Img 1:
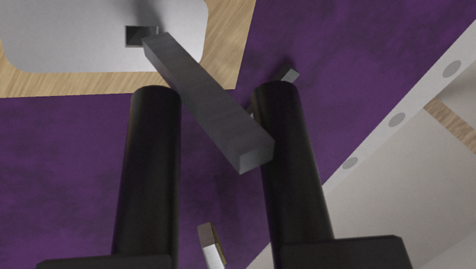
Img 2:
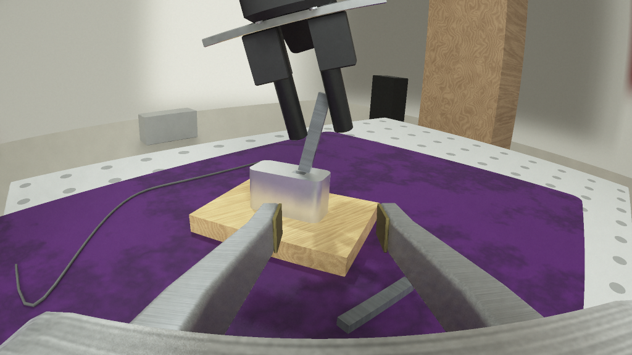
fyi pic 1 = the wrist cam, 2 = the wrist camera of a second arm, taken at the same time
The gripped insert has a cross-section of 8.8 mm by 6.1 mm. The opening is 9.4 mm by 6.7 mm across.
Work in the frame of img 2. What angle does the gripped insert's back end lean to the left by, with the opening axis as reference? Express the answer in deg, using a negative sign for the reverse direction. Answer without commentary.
-12
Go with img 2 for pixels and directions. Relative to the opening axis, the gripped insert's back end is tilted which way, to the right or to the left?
right
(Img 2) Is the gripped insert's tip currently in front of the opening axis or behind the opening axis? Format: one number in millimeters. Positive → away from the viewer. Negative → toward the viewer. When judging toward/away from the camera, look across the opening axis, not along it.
-2.6
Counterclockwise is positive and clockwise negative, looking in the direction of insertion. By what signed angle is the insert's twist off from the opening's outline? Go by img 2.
+11°
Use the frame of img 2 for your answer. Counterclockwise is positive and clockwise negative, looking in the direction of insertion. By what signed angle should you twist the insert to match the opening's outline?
-11°
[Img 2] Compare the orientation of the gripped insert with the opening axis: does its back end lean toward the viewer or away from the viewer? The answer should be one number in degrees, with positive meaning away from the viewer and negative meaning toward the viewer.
-1
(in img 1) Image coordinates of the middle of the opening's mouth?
(141, 36)
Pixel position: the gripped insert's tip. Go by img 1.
(156, 43)
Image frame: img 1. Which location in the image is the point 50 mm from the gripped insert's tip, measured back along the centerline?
(237, 135)
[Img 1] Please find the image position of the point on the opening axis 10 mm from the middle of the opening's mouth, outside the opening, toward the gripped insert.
(146, 52)
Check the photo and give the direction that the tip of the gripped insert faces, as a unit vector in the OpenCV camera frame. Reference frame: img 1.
[-0.52, -0.59, 0.61]
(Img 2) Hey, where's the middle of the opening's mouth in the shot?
(299, 172)
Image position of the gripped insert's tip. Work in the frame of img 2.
(304, 170)
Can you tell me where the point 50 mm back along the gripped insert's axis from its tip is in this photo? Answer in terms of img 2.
(322, 104)
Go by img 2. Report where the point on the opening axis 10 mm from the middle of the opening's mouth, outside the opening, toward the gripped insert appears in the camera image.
(300, 159)
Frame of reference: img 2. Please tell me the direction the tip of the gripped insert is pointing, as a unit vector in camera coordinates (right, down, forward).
[-0.26, 0.90, 0.34]
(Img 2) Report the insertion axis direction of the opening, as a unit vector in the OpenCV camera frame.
[-0.05, 0.94, 0.35]
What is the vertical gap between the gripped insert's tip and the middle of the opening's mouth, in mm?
2.3 mm
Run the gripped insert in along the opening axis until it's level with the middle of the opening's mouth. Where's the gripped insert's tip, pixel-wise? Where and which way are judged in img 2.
(304, 173)
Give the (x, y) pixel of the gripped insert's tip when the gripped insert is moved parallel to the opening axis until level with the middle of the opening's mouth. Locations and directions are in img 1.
(154, 40)
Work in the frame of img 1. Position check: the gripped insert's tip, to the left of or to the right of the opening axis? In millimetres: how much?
right, 3.7 mm
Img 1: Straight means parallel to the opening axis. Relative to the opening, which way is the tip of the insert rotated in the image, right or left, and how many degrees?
Left, 12 degrees
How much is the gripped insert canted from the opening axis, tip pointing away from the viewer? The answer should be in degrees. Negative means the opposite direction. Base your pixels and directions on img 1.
0
